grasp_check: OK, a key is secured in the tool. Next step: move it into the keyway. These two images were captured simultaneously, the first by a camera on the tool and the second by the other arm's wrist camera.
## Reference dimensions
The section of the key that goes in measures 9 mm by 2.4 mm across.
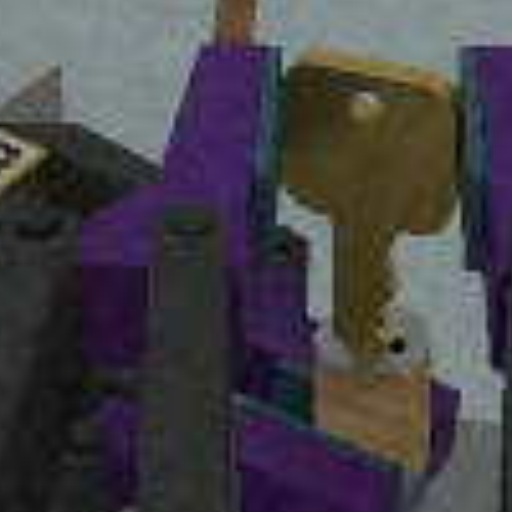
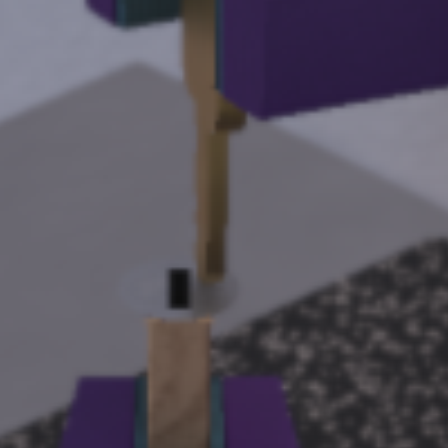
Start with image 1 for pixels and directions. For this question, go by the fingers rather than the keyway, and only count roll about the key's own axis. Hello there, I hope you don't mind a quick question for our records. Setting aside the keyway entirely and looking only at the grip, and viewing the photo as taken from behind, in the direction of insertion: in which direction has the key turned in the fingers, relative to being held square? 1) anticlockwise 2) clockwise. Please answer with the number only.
2

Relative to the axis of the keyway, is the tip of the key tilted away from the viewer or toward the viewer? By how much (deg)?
0 degrees

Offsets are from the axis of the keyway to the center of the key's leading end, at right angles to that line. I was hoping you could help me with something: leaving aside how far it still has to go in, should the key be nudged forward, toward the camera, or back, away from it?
back

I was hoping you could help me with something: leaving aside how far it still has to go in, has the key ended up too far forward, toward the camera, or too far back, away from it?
forward

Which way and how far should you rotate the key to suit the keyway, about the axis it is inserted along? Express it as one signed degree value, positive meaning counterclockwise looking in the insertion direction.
-10°

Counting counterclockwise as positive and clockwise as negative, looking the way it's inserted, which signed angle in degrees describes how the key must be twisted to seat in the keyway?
-10°
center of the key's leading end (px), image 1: [368, 352]
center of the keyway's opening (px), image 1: [373, 337]
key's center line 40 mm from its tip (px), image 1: [370, 97]
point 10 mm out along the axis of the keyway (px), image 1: [373, 279]
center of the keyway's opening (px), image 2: [179, 288]
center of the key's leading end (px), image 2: [208, 278]
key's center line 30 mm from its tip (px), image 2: [212, 47]
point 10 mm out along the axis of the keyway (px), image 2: [179, 215]
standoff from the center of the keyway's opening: 0.6 mm
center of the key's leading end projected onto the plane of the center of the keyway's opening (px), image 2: [208, 282]
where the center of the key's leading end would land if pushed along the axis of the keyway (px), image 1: [368, 356]

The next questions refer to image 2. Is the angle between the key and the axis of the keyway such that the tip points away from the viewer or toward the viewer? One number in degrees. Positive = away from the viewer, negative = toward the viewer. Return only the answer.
0
